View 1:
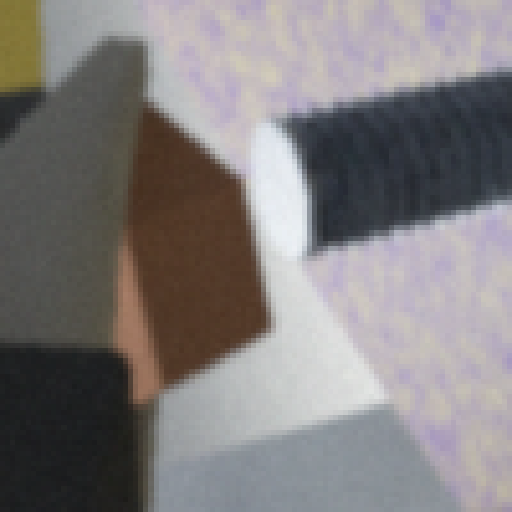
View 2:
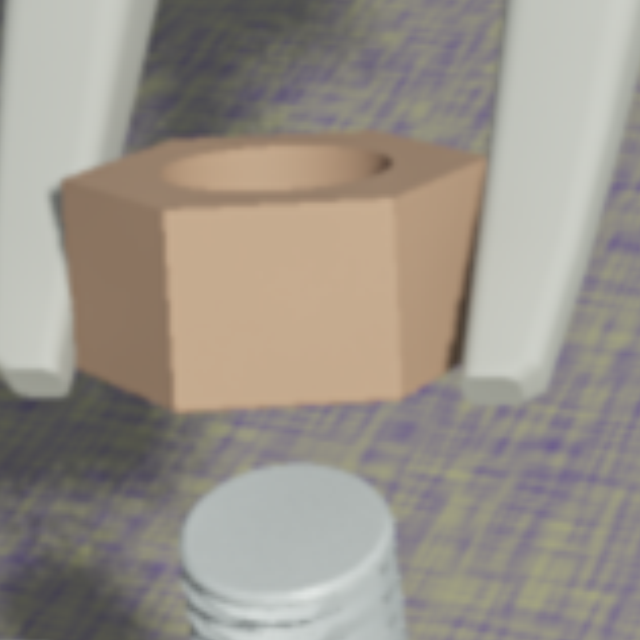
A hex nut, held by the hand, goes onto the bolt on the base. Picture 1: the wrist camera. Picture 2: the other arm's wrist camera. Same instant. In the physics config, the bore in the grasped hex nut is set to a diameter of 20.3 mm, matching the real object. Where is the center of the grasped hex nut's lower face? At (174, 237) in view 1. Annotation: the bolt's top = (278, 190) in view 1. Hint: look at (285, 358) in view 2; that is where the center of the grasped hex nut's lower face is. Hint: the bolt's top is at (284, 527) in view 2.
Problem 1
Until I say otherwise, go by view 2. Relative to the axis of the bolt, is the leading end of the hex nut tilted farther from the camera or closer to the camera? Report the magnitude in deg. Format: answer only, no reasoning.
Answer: Closer, 20°

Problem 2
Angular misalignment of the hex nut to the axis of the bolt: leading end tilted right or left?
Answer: Left

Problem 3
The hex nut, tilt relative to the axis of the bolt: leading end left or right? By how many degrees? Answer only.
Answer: Left, 5°

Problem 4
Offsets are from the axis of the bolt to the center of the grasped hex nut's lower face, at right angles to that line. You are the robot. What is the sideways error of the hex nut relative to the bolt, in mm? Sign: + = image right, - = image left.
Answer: +2.2 mm

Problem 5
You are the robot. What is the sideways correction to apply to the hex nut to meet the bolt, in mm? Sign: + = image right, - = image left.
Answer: -2.2 mm

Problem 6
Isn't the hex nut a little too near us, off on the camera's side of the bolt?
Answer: No
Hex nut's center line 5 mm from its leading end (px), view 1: (142, 251)
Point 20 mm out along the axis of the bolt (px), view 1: (130, 222)
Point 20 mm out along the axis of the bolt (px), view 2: (258, 344)
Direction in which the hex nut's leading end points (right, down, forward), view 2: [0.04, 0.98, 0.19]
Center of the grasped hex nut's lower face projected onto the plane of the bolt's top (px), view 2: (304, 499)
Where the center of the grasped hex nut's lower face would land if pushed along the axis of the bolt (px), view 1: (291, 210)

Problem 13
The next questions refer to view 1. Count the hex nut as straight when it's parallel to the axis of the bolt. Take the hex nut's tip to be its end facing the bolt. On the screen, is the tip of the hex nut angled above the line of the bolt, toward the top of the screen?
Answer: Yes

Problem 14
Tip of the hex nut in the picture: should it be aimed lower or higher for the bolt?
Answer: lower
